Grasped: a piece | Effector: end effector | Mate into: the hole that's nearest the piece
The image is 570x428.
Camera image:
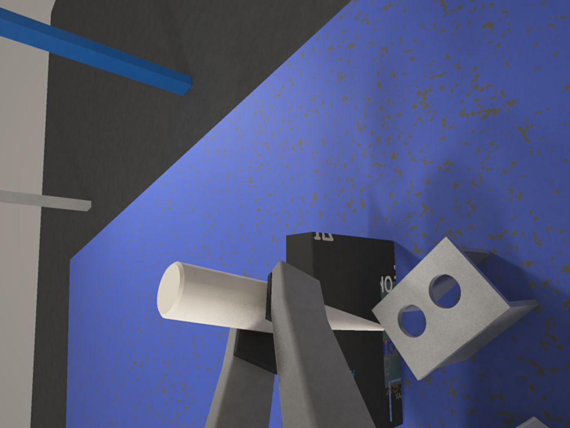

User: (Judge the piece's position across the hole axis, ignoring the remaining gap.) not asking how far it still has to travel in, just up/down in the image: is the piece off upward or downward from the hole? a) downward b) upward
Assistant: a
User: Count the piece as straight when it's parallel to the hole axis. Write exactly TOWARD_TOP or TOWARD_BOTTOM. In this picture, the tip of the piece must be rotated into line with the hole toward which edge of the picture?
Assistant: TOWARD_TOP
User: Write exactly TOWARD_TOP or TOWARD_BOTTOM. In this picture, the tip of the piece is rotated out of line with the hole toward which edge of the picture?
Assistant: TOWARD_BOTTOM
